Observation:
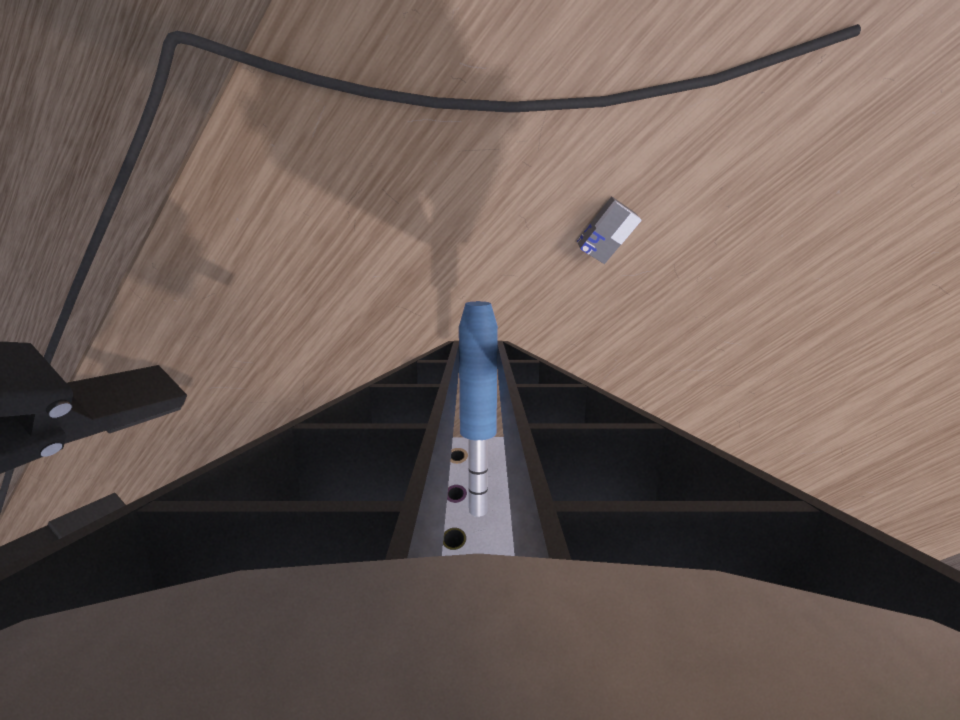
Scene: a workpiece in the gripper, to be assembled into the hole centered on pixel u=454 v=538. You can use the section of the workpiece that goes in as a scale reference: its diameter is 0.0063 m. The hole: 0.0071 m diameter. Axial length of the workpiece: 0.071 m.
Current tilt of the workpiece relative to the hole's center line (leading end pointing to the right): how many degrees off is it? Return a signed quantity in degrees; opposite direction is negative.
-2.6
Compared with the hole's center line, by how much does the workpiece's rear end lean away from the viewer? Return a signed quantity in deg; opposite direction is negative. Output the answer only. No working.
19.2
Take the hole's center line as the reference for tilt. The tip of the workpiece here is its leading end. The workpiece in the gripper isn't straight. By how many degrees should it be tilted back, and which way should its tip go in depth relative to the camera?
19.2°, tip away from the camera
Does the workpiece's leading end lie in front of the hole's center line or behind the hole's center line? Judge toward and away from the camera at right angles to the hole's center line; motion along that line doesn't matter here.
behind
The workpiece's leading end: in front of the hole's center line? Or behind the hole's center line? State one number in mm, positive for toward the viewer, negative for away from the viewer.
-1.5
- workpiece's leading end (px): (478, 513)
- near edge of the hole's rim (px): (454, 547)
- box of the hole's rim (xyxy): [443, 529, 464, 547]
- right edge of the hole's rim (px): (464, 537)
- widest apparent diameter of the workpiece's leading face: 13 px
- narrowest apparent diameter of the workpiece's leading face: 8 px
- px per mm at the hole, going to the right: 2.9
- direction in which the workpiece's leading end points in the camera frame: [0.00, 0.96, 0.29]
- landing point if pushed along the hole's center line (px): (478, 532)
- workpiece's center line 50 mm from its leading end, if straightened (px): (474, 401)
